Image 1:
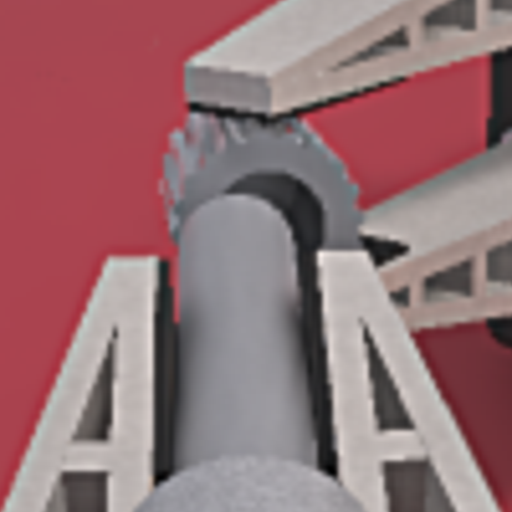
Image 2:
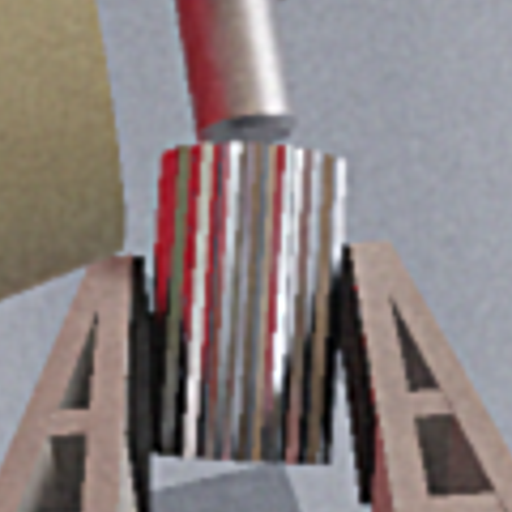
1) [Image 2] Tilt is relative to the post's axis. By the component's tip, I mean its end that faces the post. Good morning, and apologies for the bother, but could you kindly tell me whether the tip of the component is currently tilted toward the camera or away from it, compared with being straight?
Toward

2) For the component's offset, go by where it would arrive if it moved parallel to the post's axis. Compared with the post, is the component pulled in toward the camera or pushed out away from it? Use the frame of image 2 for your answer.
Pulled in

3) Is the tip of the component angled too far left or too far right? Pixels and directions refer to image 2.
Too far right

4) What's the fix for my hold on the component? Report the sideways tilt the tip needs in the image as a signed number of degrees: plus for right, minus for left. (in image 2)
-12.4°

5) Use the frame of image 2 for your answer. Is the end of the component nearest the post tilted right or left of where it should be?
right
